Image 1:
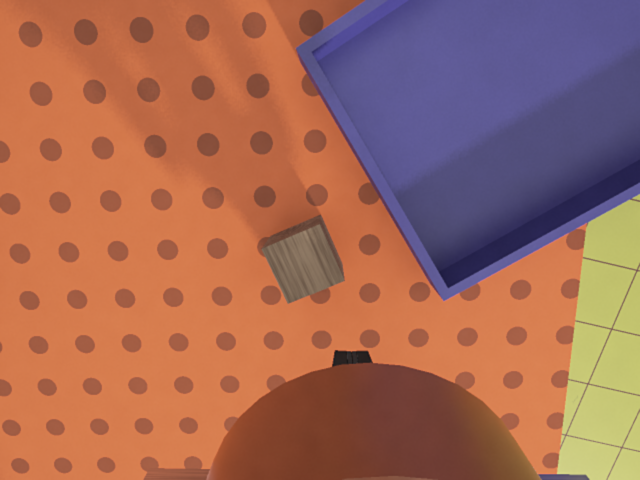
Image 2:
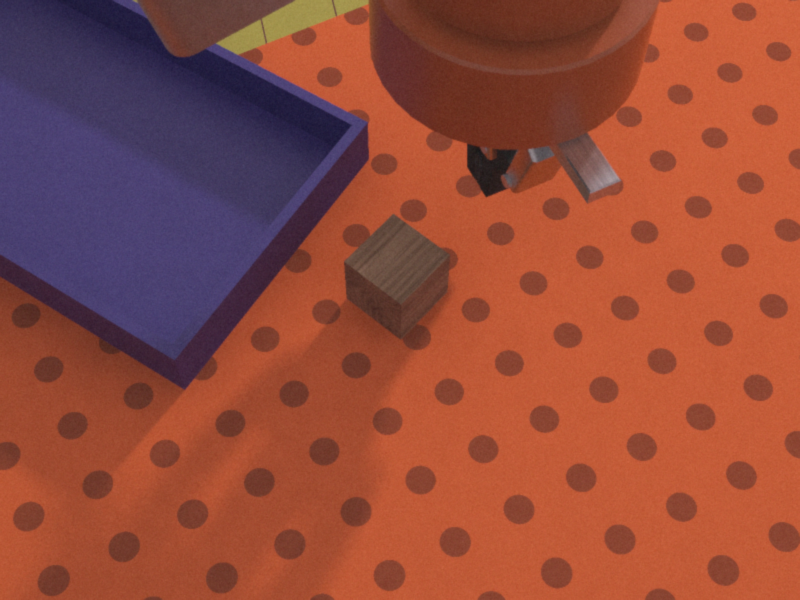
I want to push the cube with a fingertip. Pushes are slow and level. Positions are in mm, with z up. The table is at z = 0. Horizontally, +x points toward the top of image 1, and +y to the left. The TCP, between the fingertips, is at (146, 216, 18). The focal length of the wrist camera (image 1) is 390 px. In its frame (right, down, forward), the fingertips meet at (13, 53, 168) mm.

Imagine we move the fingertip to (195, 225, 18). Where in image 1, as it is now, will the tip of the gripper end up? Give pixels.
(331, 251)

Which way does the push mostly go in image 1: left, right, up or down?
up

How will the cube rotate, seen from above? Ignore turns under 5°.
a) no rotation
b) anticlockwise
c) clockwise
b
